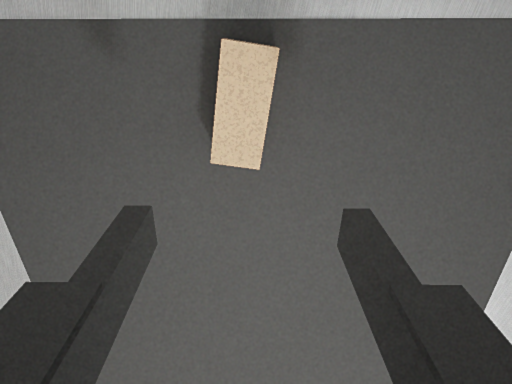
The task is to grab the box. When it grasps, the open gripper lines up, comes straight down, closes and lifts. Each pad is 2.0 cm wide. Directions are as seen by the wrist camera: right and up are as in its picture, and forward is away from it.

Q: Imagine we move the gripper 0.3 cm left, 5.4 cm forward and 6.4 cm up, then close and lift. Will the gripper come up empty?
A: No.

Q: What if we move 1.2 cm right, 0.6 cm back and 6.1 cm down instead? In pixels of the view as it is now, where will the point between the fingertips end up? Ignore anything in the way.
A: (274, 367)

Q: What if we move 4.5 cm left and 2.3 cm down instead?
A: (149, 276)
